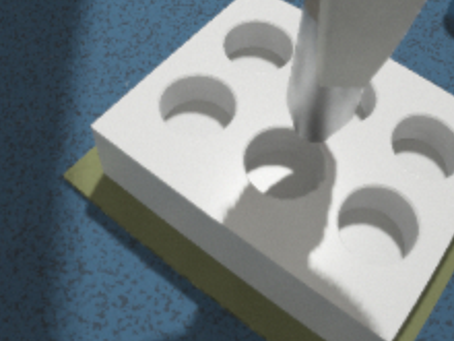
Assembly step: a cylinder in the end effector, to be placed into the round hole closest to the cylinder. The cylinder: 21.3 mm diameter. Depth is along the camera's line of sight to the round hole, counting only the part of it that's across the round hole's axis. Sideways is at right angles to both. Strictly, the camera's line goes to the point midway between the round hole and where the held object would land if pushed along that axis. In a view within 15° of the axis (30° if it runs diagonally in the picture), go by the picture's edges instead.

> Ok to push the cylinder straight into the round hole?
No. Shift the cylinder 5.9 mm left and 10.8 mm toward the camera. Then guide it straight in.
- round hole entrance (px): [284, 160]
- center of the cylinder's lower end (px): [313, 125]
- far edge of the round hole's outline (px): [294, 128]
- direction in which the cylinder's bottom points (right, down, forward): [0.07, 0.58, 0.81]
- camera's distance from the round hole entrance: 17.2 cm
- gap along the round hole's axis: 7.1 mm
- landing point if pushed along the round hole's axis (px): [310, 138]
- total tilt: 2°
